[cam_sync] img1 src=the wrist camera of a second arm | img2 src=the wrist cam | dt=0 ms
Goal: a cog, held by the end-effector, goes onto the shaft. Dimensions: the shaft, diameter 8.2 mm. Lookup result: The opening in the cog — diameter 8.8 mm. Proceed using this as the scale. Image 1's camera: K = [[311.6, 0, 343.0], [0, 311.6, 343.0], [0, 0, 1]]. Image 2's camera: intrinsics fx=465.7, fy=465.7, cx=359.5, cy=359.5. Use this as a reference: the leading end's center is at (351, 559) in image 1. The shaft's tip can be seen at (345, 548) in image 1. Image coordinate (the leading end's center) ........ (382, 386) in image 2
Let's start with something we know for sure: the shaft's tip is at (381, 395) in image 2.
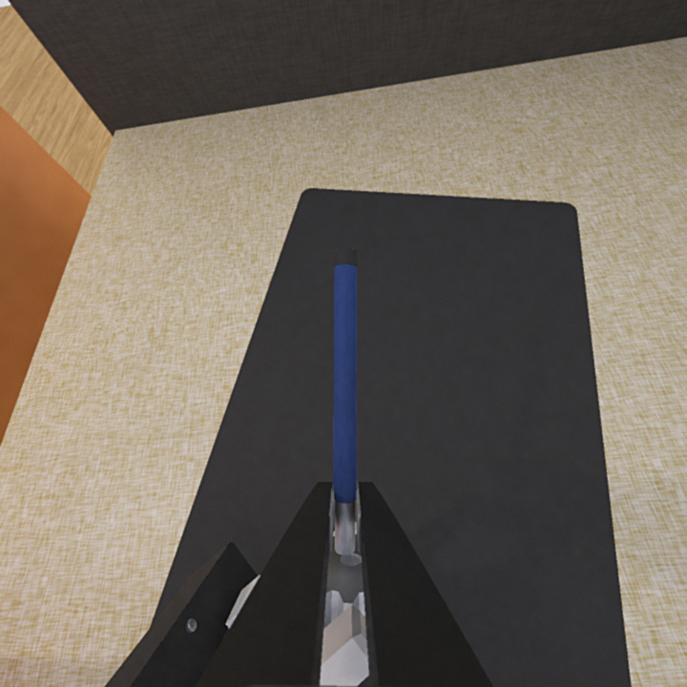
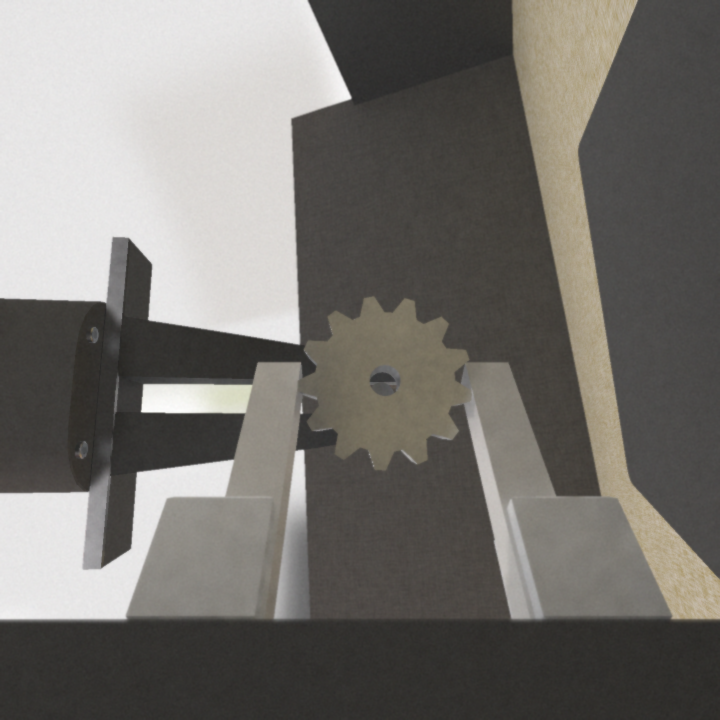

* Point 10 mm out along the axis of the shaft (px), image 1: (344, 574)
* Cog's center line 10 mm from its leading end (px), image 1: (351, 585)
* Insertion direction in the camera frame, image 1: [0.00, -1.00, 0.04]
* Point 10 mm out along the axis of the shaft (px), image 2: (384, 392)
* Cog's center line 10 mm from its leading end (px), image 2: (384, 382)
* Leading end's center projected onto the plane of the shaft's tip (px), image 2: (381, 387)
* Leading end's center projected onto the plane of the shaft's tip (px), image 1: (351, 549)
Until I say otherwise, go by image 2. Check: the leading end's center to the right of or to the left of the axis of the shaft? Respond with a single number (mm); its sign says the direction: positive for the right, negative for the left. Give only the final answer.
0.0
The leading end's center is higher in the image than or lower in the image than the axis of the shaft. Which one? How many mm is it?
Higher, 2.5 mm
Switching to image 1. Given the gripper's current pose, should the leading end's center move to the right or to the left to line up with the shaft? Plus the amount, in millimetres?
Left, 2.5 mm
